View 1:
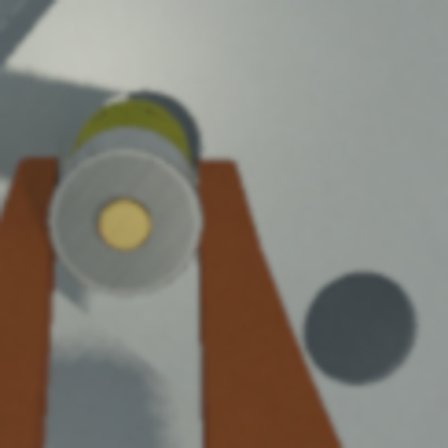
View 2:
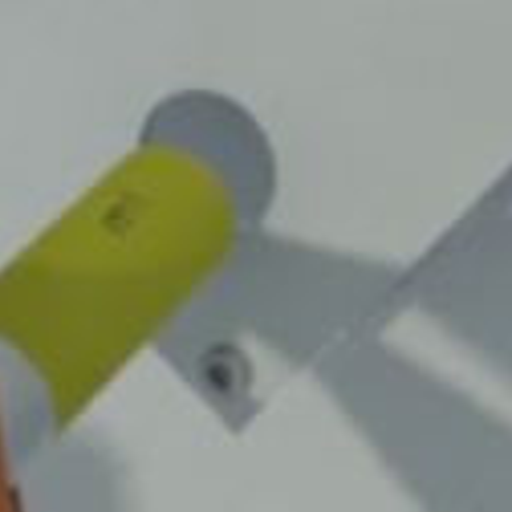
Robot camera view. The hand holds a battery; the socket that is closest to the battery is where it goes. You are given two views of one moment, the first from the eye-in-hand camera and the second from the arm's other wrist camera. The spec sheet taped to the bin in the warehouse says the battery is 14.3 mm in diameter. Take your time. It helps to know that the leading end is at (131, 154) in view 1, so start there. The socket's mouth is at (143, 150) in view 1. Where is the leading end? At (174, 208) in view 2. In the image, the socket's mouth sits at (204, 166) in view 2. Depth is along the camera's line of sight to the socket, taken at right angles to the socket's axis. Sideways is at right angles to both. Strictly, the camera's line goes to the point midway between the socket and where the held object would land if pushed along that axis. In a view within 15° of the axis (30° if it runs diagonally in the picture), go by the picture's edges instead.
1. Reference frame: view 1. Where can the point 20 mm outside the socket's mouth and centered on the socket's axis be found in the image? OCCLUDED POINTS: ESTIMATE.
(175, 171)
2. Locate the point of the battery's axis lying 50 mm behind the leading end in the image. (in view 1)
(124, 223)
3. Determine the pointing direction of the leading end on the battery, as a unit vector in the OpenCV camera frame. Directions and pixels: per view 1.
[0.08, -0.13, 0.99]
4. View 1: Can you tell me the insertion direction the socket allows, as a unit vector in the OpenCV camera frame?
[-0.12, -0.13, 0.98]
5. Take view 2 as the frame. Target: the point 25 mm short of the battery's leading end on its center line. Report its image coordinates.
(38, 342)
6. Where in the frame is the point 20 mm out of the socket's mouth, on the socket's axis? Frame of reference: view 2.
(99, 227)
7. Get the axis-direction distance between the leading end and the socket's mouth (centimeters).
0.60 cm
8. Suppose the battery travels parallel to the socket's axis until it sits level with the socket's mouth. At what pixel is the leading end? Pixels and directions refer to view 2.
(203, 190)
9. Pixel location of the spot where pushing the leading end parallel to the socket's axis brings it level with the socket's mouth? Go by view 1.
(122, 148)
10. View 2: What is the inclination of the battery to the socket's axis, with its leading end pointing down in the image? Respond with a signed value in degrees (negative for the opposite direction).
-9
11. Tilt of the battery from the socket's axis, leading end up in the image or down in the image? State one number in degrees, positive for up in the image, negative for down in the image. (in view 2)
9
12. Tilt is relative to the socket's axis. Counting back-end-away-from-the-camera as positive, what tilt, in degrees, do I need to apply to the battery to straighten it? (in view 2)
-6 degrees
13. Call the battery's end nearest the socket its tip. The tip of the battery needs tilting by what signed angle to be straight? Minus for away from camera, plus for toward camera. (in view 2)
-6°
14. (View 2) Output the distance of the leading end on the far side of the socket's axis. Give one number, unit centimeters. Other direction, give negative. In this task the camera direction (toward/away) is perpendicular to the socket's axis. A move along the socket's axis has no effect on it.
0.17
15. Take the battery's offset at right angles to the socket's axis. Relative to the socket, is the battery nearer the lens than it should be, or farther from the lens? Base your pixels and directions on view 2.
Farther
